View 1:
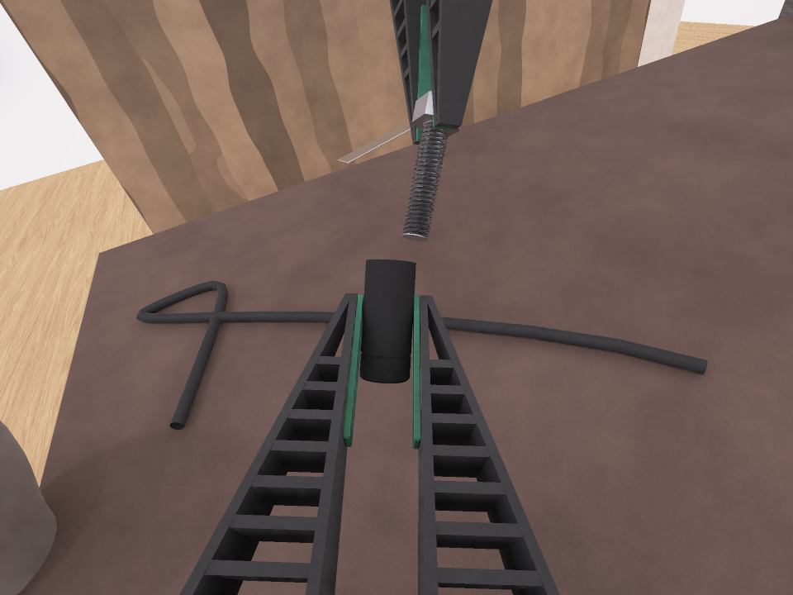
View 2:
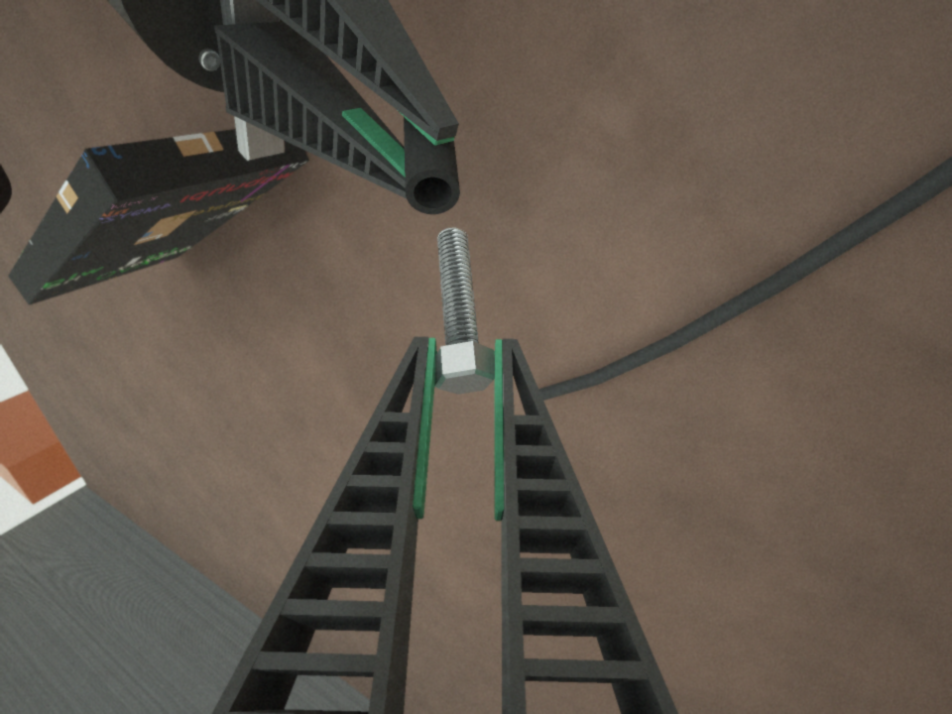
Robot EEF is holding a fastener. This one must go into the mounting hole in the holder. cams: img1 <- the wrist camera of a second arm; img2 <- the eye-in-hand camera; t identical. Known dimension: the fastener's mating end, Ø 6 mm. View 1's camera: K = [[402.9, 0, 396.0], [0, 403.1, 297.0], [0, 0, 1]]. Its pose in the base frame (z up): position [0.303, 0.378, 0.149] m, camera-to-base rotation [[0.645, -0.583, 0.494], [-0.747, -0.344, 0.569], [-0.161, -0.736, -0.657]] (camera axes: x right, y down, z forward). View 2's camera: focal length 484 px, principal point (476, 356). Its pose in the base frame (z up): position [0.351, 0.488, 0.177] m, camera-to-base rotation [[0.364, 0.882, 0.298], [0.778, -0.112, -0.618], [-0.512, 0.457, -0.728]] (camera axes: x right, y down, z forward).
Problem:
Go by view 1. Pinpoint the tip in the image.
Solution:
(414, 238)
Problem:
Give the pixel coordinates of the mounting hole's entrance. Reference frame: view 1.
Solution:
(391, 262)
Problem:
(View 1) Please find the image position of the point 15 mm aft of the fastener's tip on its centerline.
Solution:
(427, 171)
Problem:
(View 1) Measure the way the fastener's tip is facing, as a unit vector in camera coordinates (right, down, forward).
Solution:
[-0.19, 0.98, -0.04]
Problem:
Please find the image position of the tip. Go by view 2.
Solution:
(452, 236)
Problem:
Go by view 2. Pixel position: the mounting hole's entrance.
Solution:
(432, 193)
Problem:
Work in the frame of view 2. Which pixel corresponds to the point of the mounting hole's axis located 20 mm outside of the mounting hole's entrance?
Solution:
(438, 272)
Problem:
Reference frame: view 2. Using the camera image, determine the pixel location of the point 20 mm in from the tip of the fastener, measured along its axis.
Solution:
(460, 327)
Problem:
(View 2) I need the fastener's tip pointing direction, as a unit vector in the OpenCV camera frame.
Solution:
[-0.09, -0.91, 0.41]
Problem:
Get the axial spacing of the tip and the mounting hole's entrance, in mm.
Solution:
5.8
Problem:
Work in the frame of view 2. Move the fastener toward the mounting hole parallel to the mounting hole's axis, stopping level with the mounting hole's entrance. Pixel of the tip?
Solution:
(450, 216)
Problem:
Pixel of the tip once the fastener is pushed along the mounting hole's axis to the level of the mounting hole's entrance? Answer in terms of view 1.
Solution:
(413, 265)
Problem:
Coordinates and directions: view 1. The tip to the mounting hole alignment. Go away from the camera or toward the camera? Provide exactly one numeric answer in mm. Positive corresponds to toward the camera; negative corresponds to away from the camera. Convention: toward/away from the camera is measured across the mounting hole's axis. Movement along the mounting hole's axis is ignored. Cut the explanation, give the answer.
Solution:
4.6
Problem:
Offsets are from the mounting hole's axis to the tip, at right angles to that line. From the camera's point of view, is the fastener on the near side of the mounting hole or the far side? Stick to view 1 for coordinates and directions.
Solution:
The far side.
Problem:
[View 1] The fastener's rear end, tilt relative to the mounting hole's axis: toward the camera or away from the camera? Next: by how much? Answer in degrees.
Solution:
2.3 degrees away
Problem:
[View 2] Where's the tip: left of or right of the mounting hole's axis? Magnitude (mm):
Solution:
3.1 mm right
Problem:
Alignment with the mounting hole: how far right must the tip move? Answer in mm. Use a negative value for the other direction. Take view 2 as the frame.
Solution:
-3.1
